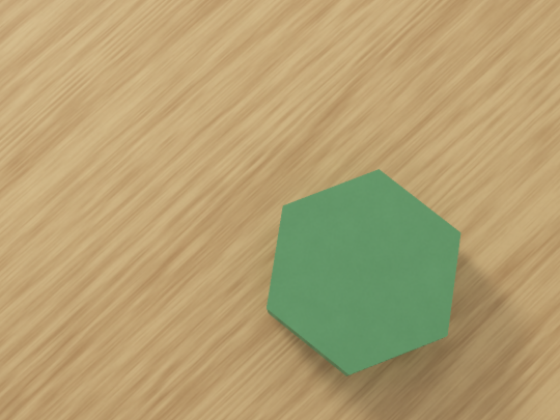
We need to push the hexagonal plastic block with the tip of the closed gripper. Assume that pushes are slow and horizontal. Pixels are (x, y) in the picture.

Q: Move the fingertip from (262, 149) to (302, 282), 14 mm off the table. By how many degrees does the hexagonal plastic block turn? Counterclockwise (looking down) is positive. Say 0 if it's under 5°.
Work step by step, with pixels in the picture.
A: In the picture, it goes mostly down.
The center of mass is at (362, 273).
The push's line passes left of the center of mass.
Pushing down, left of the center of mass, turns it counterclockwise.
Answer: 23
